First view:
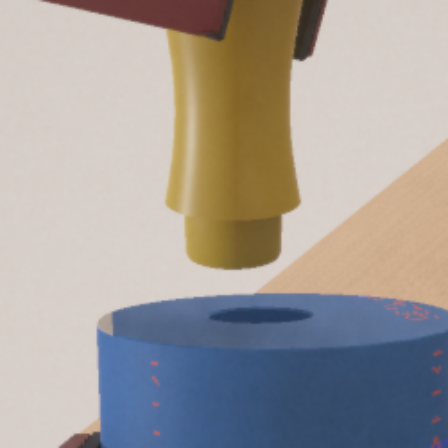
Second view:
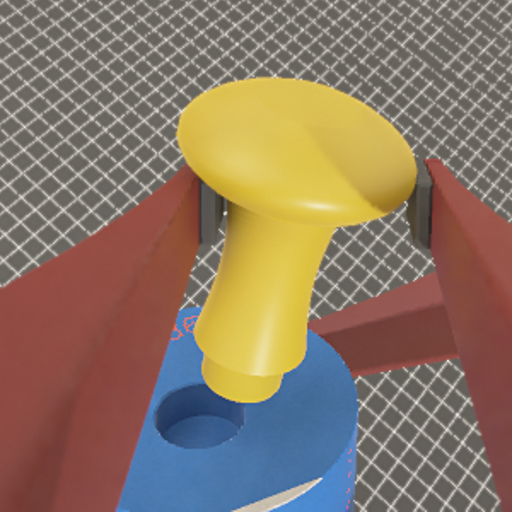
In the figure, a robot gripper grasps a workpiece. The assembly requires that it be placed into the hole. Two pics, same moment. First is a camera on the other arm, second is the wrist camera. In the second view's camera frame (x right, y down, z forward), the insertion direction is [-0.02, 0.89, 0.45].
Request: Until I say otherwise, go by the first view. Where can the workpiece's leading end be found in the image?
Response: (233,254)

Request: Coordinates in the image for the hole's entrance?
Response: (259,314)

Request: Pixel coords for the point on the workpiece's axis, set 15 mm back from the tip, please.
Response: (232,141)

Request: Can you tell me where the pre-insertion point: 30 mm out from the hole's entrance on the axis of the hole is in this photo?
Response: (257,92)

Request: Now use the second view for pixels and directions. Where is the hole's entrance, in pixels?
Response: (200,413)

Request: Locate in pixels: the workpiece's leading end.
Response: (240,377)

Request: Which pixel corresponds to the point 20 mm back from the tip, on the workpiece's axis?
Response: (267,269)

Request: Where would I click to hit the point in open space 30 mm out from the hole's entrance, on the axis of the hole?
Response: (193,261)

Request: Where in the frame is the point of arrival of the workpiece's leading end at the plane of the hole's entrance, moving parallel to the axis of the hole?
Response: (241,420)

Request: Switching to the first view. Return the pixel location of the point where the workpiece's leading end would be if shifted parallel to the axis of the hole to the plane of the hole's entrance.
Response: (234,321)

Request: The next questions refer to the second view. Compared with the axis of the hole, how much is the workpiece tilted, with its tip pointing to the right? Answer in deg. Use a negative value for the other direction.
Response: -13

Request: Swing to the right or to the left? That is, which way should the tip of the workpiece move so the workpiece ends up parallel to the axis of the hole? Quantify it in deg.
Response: Right, 13°

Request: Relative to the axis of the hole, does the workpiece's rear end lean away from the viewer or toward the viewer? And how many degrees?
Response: Away, 4°

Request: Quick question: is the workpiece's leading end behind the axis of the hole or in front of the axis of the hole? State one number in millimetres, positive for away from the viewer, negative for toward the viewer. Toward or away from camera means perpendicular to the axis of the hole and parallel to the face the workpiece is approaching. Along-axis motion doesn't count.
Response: -2.0

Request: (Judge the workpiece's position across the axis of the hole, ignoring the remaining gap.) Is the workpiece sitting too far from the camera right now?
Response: No

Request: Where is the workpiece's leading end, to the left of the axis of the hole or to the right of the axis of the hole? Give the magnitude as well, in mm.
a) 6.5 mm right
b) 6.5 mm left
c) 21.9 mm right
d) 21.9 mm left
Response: a

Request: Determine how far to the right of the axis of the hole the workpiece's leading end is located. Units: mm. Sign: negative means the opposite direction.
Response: +6.5

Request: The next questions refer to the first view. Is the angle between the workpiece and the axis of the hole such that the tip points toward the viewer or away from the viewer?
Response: Away

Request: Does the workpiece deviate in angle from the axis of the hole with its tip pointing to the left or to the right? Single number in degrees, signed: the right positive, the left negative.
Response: -1
